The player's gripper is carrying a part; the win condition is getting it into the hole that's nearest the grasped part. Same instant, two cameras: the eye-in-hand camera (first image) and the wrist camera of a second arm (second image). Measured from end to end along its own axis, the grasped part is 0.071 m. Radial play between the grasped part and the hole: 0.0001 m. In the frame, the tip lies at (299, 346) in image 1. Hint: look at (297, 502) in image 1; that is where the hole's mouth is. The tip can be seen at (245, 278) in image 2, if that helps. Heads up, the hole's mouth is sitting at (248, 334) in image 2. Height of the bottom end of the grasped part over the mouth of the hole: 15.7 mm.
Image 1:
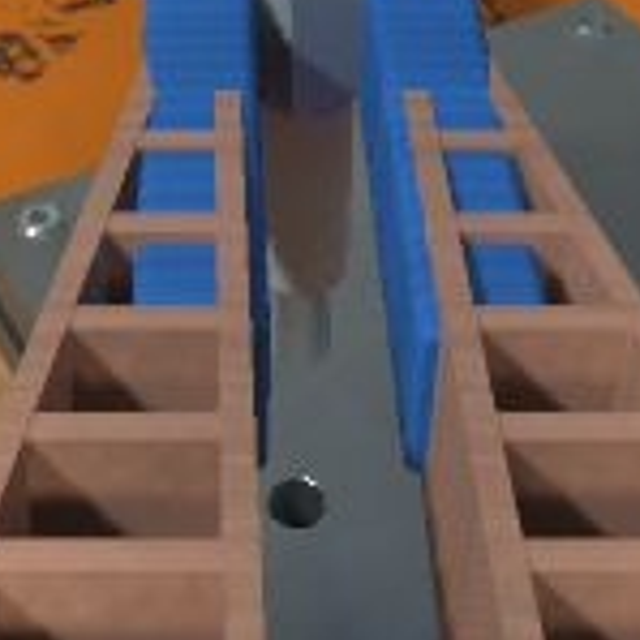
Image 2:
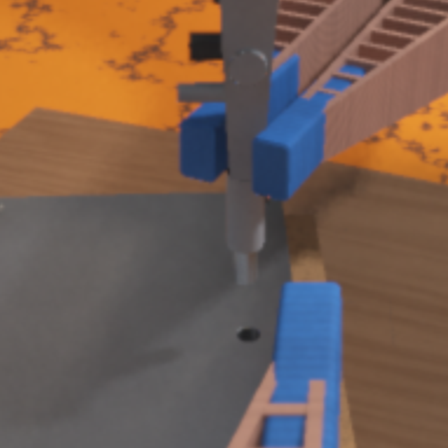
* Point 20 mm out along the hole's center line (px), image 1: (303, 323)
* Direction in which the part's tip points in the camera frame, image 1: [0.02, 0.86, 0.51]
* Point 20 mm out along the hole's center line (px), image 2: (248, 255)
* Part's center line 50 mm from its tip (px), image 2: (247, 44)
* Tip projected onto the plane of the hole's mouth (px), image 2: (245, 339)
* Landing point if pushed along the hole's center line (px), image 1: (295, 484)
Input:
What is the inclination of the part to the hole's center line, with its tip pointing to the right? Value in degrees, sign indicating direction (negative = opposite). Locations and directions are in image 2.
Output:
0
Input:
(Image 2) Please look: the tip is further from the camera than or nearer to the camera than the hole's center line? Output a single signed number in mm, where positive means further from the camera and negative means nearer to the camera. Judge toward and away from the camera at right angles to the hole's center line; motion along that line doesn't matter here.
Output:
-1.6
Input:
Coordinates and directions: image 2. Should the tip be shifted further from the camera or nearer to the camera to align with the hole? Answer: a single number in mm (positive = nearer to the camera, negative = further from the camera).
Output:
-1.6
